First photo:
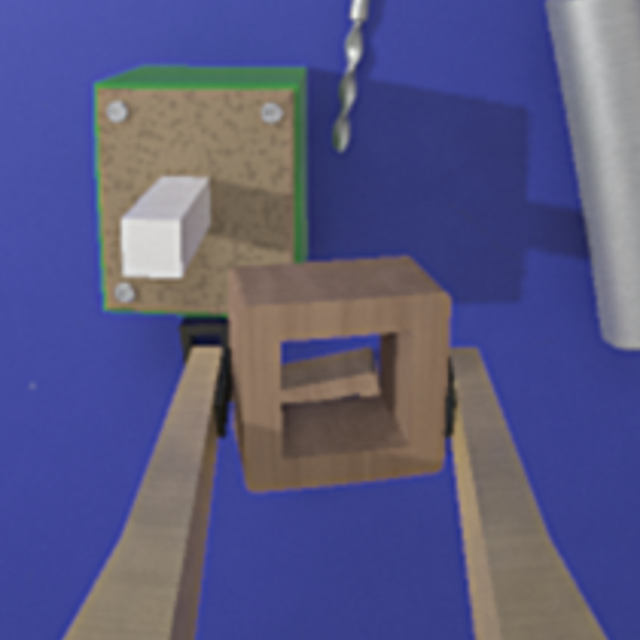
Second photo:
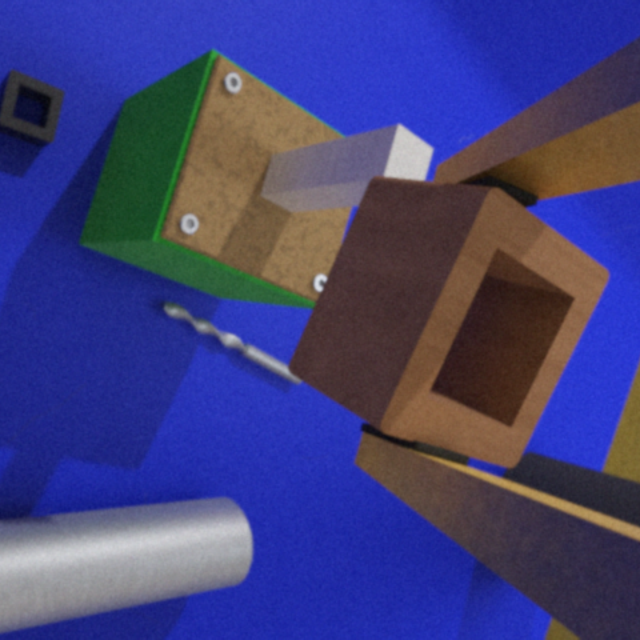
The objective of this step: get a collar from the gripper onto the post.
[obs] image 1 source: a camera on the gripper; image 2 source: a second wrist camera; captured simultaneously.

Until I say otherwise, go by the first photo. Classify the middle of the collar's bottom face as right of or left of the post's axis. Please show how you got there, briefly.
Leading end at (322, 348), post at (151, 248)
Gap along the axis ≈ 18.6 mm
Pushed straight on, it lands at (323, 313)
Its miss has a component of 185.2 px right
Scale that way ≈ 4.9 px/mm
Offset = 185.2 / 4.9 = 37.8 mm
Answer: right
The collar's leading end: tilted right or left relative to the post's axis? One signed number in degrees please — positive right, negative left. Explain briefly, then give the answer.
Leading end at (322, 348)
20 mm back along its center line: (345, 393)
If it were straight, that would be at (321, 394)
The difference has a component of 22.9 px right
At about 6.04 px/mm, that's 22.9 / 6.04 = 3.8 mm
Its rear end leans asin(3.8 / 20) = 11° that way, so its leading end points left
Answer: -11
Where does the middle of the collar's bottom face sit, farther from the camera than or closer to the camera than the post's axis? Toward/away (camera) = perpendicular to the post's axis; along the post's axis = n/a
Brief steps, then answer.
The first photo: leading end at (322, 348), post at (151, 248)
The second photo: leading end at (395, 305), post at (409, 162)
Let g be the gap along the axis, d the offset away from the first photo's camera, and s the offset to the right in the first photo
s ≈ 37.8 mm
In the first photo it looks -3.1 mm out along the axis: 0.35 g + 0.89 d - 0.28 s = -3.1
In the second photo it looks -4.2 mm out along the axis: 0.78 g - 0.41 d - 0.48 s = -4.2
Solving: g = 18.5 mm, d = 1.1 mm
Answer: farther
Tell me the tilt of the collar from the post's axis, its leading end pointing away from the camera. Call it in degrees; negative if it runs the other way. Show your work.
Leading end at (322, 348)
20 mm back along its center line: (345, 393)
If it were straight, that would be at (321, 394)
The difference has a component of 7.3 px closer to the camera
At about 5.43 px/mm, that's 7.3 / 5.43 = 1.3 mm
Its rear end leans asin(1.3 / 20) = 4° that way, so its leading end points farther from the camera
Answer: 4
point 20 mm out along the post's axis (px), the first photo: (129, 278)
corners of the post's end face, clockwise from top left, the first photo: (121, 219), (179, 221), (181, 277), (123, 275)
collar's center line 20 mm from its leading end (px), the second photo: (496, 342)
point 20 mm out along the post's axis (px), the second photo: (496, 148)
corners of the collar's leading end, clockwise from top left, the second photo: (372, 171), (491, 248), (413, 413), (283, 371)
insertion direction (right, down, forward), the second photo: [-0.52, -0.09, 0.85]
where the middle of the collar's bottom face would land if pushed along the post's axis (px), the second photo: (321, 298)
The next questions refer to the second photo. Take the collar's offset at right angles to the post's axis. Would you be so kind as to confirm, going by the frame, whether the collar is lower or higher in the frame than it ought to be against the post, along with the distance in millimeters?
Lower, 27.1 mm
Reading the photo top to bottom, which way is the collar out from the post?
Toward the bottom
